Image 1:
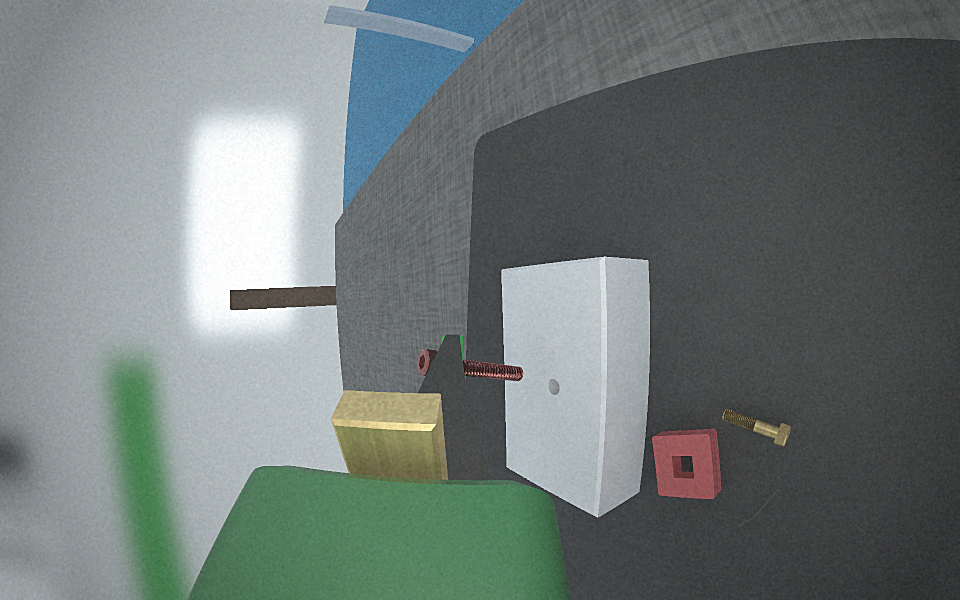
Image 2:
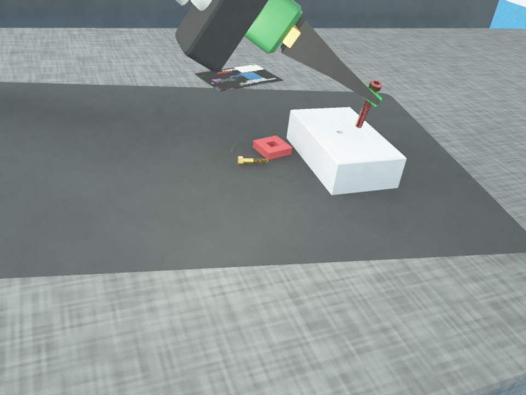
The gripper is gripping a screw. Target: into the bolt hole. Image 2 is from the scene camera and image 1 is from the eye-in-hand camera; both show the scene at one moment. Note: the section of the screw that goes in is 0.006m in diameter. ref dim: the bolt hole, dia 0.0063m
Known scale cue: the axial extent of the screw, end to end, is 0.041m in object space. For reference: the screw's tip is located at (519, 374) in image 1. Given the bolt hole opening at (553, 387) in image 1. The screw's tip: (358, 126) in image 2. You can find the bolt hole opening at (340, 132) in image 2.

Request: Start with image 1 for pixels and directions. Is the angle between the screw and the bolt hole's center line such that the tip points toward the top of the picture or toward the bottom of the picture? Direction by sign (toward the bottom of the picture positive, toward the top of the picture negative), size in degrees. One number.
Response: 13.3
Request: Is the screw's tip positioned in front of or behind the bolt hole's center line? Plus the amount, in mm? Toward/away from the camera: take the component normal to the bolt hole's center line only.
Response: 11.1 mm behind
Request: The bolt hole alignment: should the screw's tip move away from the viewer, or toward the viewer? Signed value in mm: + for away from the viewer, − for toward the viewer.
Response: -11.1
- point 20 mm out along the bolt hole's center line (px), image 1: (511, 396)
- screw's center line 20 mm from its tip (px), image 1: (475, 369)
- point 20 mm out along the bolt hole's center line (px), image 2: (345, 109)
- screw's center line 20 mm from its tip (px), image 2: (366, 105)
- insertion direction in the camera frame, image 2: [-0.10, 0.82, 0.56]
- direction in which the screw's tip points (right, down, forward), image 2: [-0.20, 0.67, 0.71]
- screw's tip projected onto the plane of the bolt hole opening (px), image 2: (356, 133)
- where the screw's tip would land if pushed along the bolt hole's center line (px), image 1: (532, 371)
